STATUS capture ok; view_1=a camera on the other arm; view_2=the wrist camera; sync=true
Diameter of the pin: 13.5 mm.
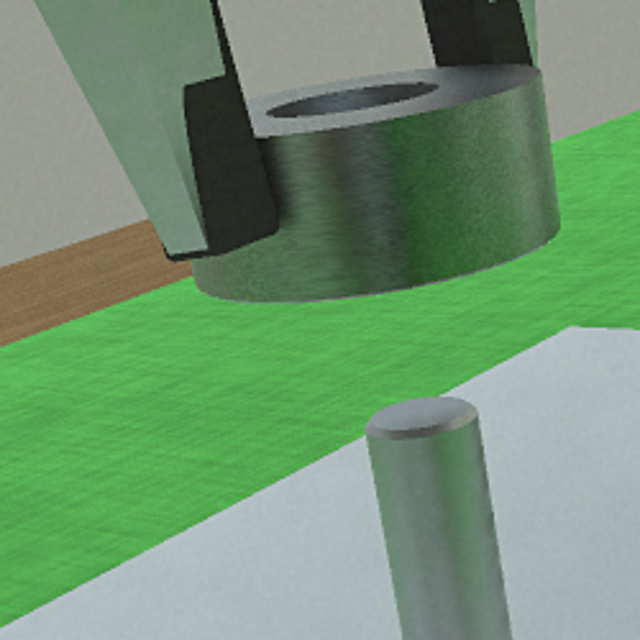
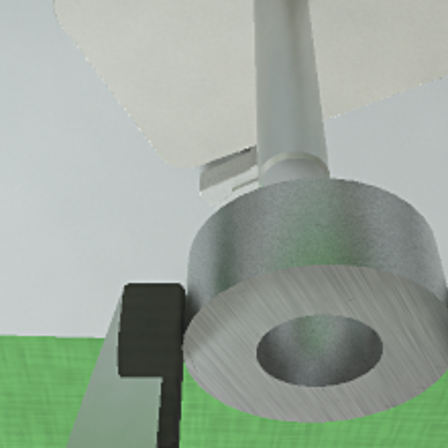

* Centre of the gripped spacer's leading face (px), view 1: (378, 252)
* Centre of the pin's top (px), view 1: (420, 412)
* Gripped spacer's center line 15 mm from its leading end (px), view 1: (355, 117)
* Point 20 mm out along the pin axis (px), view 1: (391, 244)
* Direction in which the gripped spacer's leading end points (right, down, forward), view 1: [0.14, 0.92, 0.37]
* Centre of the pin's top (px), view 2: (294, 181)
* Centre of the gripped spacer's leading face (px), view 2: (311, 265)
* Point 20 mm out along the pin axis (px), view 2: (300, 265)
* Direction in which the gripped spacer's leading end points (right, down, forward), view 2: [0.00, -0.67, 0.74]
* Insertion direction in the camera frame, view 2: [0.00, -0.67, 0.74]
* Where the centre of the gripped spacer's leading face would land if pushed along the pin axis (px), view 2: (304, 183)
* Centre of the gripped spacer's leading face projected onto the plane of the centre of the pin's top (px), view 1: (406, 418)
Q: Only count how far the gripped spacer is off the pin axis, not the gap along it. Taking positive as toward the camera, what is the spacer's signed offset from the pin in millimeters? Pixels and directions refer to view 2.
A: -0.7 mm
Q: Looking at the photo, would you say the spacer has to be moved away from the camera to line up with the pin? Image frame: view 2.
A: No
